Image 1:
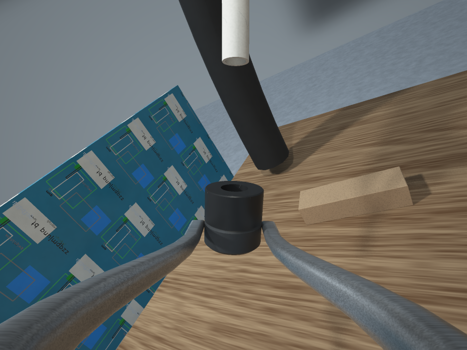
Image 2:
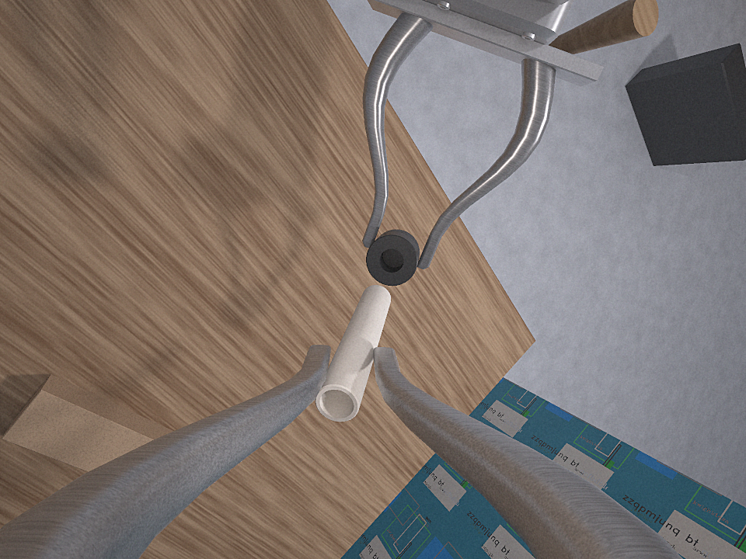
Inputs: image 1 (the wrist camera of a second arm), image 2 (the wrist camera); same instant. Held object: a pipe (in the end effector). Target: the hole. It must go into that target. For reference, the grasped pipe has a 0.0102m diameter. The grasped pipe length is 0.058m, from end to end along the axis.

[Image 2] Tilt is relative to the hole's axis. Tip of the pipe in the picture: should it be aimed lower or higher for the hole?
lower

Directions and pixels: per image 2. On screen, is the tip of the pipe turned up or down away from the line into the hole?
up

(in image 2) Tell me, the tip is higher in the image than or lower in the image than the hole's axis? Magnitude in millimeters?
4.4 mm lower

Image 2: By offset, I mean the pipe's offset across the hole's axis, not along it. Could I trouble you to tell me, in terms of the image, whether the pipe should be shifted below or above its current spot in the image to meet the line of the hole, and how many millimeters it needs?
Above, 4.4 mm
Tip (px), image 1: [235, 61]
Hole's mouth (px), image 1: [234, 187]
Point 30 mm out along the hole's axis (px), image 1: [237, 111]
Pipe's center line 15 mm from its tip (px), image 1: [235, 20]
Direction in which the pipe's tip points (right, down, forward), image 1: [0.00, 1.00, 0.08]
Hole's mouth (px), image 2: [391, 260]
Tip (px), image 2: [376, 298]
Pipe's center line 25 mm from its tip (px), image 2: [363, 332]
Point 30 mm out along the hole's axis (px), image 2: [383, 274]
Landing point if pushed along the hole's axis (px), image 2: [391, 270]
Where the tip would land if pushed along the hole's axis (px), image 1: [231, 184]
